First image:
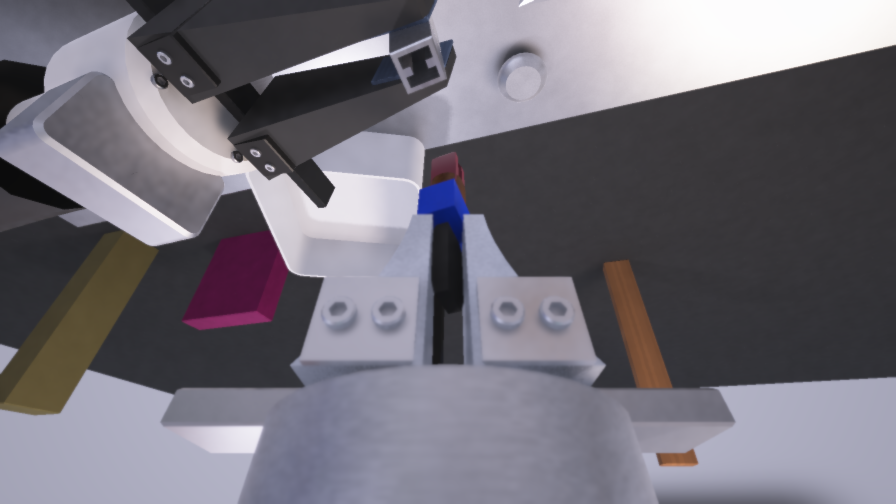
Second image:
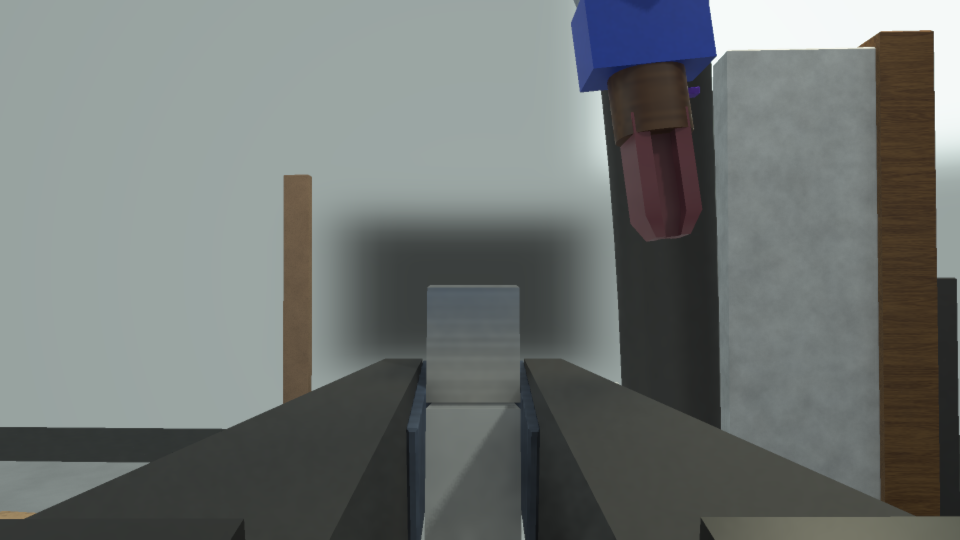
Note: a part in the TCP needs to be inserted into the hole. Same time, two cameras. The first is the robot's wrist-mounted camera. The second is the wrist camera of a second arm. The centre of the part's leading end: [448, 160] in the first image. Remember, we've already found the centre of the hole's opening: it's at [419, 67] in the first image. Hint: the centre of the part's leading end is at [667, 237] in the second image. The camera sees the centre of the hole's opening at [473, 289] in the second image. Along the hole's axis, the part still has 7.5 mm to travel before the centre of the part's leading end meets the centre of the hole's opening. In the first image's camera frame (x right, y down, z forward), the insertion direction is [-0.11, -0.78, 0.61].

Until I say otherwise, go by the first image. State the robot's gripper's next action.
Tilt the part's rear end 6° right and 6° farther from the camera, pivoting on its tip. Shift the part 4.4 mm left and 28.1 mm closer to the camera. Then push it straight in.

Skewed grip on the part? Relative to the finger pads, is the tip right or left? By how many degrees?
0°

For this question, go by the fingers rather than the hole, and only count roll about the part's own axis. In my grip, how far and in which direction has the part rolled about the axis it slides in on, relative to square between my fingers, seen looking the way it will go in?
21° counterclockwise

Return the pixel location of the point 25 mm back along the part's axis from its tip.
[448, 209]

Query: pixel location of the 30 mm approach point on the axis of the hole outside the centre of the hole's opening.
[426, 127]

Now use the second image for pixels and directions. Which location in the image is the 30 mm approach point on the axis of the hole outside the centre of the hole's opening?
[473, 95]

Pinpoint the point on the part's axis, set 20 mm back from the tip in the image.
[649, 104]

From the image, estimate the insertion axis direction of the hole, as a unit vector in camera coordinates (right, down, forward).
[0.00, 0.99, -0.14]

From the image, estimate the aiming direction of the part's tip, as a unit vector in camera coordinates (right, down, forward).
[0.12, 0.99, -0.07]

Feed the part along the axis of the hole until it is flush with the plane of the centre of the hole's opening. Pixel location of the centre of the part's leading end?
[670, 288]

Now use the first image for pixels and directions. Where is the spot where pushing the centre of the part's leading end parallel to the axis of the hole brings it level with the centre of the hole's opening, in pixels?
[445, 147]

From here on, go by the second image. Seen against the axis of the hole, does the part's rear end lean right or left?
left
